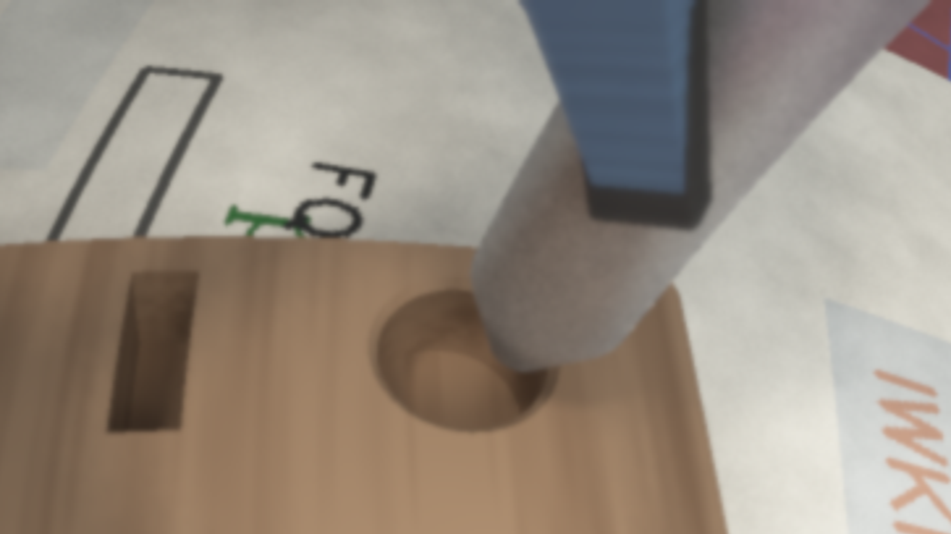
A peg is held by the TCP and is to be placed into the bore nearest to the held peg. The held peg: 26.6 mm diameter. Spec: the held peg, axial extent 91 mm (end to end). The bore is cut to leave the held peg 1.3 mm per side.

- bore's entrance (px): [465, 349]
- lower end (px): [518, 344]
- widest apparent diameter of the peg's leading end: 63 px
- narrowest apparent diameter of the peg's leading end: 49 px
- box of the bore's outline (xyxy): [379, 283, 550, 423]
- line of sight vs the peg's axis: 40°
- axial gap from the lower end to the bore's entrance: 4 mm
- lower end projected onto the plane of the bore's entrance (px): [512, 357]
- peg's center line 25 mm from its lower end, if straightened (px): [564, 243]

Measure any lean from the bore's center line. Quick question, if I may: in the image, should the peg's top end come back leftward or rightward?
It should come back 5° leftward.

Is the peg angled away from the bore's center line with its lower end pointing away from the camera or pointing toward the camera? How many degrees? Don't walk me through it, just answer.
1° away

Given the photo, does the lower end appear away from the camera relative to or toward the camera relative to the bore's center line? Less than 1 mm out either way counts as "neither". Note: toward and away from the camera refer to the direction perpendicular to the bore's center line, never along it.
away
